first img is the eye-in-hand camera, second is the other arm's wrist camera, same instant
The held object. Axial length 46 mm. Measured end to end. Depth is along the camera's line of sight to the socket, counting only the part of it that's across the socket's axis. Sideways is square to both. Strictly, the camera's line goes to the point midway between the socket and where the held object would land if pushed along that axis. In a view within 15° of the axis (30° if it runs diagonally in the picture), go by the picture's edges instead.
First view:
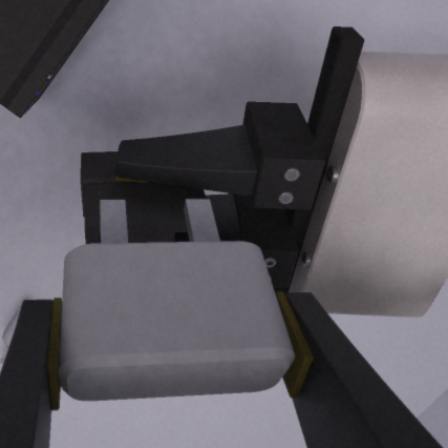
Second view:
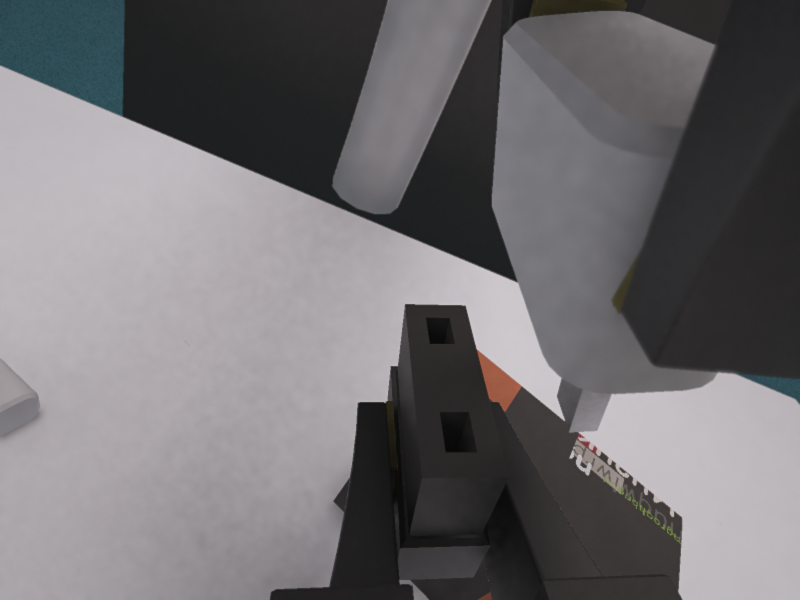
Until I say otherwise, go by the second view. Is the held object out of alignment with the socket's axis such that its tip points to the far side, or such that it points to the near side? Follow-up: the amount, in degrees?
4° to the far side
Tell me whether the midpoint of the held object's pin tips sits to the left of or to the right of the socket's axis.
Right
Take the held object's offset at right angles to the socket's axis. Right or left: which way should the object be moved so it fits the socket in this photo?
left
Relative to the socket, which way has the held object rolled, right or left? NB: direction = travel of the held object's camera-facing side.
Left
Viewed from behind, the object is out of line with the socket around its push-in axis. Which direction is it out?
Clockwise
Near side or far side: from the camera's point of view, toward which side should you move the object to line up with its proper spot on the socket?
Near side
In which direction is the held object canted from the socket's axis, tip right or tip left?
Right
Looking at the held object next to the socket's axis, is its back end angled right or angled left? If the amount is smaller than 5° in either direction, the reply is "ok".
Left
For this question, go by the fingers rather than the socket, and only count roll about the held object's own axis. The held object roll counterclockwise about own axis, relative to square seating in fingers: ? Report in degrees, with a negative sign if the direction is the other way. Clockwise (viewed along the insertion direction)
0
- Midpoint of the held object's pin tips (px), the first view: x=154, y=203
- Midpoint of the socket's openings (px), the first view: x=149, y=240
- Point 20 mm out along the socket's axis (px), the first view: x=156, y=292
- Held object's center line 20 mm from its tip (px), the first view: x=163, y=266
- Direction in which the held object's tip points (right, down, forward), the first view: [-0.08, -0.71, 0.70]
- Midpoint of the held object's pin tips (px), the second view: x=555, y=359
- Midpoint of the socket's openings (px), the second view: x=447, y=375
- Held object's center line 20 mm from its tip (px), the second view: x=578, y=263
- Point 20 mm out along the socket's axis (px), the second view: x=468, y=285
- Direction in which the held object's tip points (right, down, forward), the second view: [0.07, 0.75, 0.66]
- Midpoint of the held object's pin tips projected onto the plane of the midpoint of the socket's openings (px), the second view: x=546, y=378
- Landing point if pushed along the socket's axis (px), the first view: x=152, y=191
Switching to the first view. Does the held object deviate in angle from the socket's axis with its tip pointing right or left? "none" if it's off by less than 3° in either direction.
none
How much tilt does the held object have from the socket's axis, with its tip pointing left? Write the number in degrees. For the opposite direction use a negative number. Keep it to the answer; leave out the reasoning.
-1
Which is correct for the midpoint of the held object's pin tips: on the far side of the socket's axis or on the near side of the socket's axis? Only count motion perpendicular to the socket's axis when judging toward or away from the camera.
Near side
